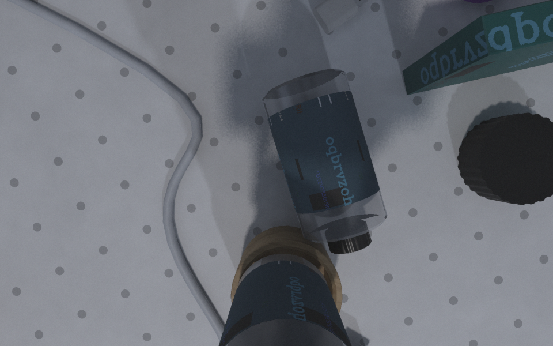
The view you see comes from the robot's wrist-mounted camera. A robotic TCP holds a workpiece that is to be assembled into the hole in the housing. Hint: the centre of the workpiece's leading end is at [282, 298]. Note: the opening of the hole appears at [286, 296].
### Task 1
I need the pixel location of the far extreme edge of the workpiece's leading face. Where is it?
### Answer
[284, 341]

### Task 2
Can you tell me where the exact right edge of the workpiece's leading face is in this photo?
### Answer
[326, 296]

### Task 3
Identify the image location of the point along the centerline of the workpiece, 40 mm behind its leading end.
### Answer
[284, 339]

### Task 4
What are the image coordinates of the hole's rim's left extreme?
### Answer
[240, 298]

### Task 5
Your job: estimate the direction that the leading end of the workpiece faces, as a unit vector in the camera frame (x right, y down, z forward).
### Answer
[0.00, -0.05, 1.00]

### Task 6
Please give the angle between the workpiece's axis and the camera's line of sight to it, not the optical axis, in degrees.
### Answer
24°

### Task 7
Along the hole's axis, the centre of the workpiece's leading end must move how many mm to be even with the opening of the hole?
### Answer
7.3 mm

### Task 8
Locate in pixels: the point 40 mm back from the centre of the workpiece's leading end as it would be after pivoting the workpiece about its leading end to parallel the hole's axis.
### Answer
[284, 339]

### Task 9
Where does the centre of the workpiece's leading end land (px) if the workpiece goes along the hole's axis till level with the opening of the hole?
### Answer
[282, 293]

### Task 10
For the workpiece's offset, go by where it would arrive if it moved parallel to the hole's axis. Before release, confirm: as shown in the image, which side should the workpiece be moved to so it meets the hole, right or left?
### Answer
Right

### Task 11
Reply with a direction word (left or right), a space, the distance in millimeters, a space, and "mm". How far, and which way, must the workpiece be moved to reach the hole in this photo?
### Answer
right 2.3 mm

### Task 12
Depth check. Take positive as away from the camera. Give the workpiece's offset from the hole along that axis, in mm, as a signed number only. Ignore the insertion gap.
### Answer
-1.6

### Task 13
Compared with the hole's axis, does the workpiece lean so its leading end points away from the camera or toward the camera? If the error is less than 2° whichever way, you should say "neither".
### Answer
neither
